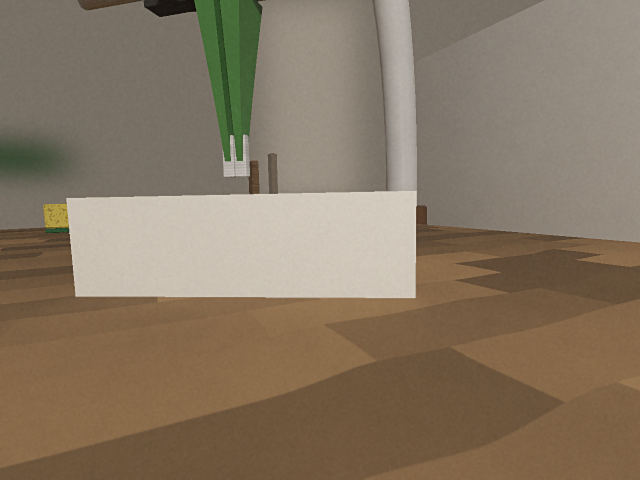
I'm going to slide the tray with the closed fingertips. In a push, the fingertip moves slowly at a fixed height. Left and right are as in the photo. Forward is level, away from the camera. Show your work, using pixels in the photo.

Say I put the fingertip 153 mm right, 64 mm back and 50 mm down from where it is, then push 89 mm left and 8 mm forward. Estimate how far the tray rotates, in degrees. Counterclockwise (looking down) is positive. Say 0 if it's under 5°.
Center of mass: [282, 238]
Path: [479, 253] to [327, 254]
Looking along the push, its line passes 27 mm left of the center of mass.
Pushing on the left turns it clockwise.
Answer: -13
